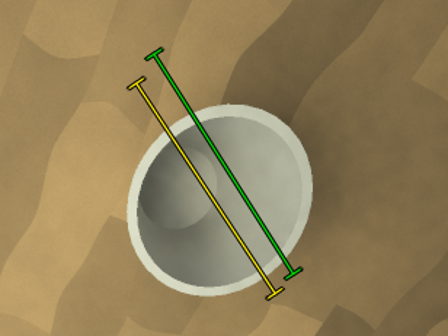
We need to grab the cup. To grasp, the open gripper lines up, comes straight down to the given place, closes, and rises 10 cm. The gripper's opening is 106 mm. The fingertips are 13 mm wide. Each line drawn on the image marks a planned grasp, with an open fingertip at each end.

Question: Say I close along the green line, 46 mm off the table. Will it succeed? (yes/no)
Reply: yes
